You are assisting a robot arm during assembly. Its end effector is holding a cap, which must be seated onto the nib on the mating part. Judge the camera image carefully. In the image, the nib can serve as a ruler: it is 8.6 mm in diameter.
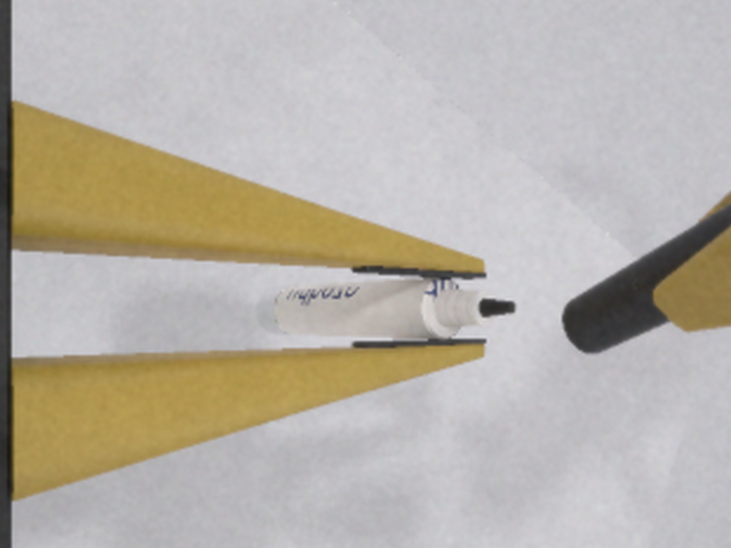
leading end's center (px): (586, 325)
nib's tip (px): (512, 307)
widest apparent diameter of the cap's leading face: 61 px
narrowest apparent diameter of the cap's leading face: 45 px
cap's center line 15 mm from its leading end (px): (640, 297)
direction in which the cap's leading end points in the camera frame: [-0.48, 0.33, 0.82]

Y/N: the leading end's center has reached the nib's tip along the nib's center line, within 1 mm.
no
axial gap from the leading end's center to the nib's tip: 18.9 mm
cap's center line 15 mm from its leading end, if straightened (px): (663, 326)
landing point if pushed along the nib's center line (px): (506, 325)

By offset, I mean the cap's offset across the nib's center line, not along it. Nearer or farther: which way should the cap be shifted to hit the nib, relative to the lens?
Farther

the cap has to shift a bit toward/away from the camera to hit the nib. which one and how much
away, 2.2 mm

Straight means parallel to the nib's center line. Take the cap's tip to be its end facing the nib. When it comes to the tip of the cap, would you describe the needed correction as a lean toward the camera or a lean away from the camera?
Toward

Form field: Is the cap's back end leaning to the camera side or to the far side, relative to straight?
The back end leans 22° to the camera side.

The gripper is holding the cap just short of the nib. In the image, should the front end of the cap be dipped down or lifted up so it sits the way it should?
up

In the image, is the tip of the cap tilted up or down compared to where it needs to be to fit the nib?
down
